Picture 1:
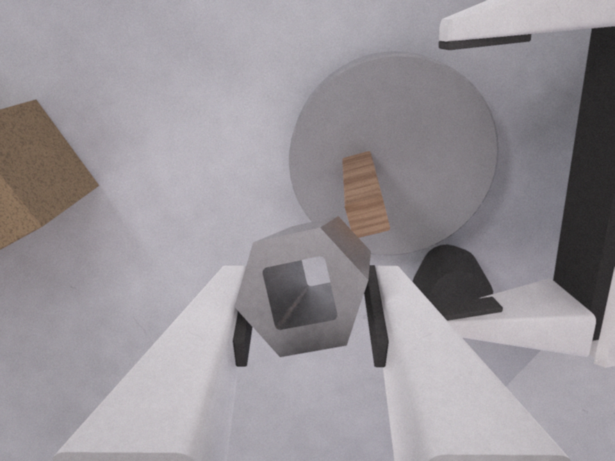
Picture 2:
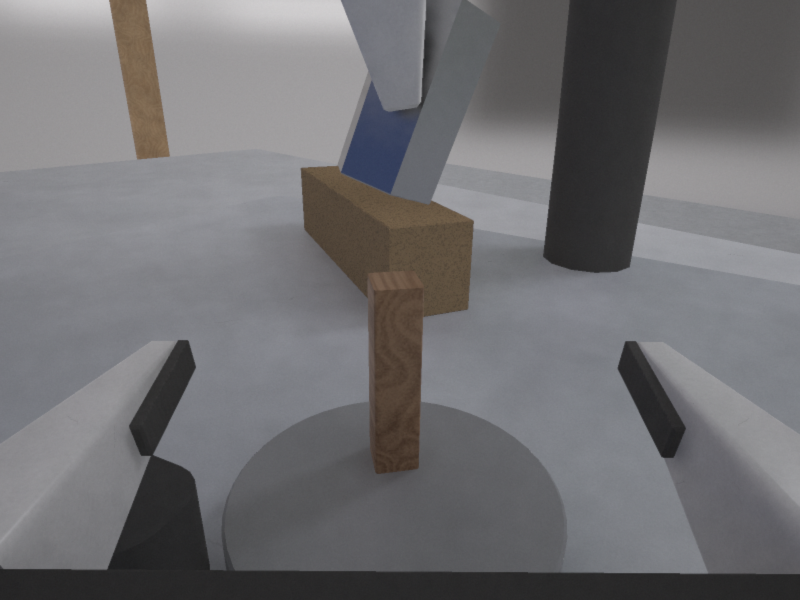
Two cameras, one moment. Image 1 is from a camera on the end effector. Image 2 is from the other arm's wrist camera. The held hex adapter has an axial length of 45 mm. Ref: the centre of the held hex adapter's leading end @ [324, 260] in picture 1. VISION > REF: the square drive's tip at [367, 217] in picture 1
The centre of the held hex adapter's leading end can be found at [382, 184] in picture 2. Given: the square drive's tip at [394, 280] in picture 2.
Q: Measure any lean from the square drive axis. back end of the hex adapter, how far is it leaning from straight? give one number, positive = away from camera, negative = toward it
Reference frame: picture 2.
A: +3°
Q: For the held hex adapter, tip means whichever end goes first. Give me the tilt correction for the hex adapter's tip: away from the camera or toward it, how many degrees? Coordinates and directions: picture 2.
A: Away from the camera, 3°
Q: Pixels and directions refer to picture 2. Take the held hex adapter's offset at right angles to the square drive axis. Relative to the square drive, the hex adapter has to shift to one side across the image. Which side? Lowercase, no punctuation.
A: right
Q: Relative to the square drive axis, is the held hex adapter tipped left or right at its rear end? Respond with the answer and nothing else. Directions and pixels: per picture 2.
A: right
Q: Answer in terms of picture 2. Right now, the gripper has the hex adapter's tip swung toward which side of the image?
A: Left
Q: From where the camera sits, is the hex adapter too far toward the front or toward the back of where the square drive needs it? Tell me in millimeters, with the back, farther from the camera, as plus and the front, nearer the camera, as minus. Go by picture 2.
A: +14.2 mm
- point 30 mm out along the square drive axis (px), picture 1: [374, 260]
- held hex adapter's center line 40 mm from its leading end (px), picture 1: [303, 288]
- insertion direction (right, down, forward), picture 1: [0.06, -0.41, 0.91]
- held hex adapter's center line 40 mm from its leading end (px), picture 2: [439, 27]
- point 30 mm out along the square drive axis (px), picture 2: [395, 159]
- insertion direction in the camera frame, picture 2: [-0.01, 0.92, 0.39]
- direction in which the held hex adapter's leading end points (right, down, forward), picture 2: [-0.35, 0.88, 0.30]
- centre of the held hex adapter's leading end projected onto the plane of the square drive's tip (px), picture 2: [382, 262]
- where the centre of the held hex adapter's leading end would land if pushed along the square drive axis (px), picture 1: [325, 230]
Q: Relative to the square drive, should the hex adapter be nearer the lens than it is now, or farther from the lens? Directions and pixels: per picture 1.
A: Nearer
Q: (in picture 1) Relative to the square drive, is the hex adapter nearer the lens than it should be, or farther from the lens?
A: Farther
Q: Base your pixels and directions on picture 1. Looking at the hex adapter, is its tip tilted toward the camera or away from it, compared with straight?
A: away
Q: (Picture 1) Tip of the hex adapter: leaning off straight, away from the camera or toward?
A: Away
